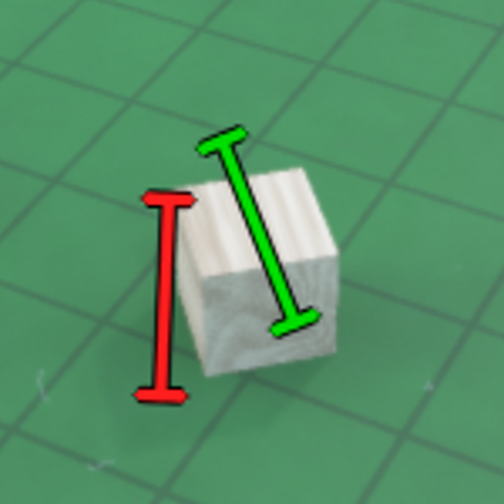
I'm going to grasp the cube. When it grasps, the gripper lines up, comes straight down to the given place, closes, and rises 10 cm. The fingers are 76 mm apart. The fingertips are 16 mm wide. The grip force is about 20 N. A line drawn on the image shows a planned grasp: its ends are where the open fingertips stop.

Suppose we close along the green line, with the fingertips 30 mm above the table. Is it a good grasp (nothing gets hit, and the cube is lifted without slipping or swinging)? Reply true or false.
true
